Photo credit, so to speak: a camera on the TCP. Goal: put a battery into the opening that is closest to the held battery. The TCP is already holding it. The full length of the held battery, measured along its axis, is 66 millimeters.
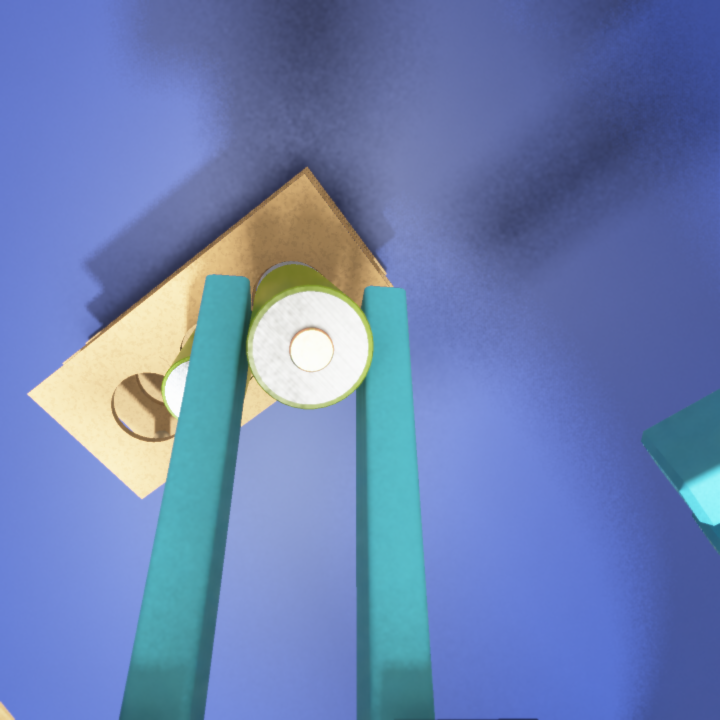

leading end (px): [292, 297]
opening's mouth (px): [292, 301]
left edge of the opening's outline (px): [251, 301]
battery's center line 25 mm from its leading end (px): [297, 311]
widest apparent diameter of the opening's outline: 81 px
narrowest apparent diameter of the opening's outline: 77 px
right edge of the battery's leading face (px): [328, 296]
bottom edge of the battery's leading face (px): [294, 333]
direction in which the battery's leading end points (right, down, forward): [-0.16, -0.20, 0.97]
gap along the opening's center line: 3 mm
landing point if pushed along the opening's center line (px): [292, 294]
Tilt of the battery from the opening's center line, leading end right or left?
left
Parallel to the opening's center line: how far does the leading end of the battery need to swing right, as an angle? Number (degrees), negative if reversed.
+5
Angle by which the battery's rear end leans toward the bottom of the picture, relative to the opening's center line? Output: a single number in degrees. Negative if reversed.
-8
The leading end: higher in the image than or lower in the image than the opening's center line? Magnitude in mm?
2 mm higher
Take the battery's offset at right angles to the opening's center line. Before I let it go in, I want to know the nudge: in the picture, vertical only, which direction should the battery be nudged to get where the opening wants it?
Down
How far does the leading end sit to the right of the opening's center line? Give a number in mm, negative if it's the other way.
0
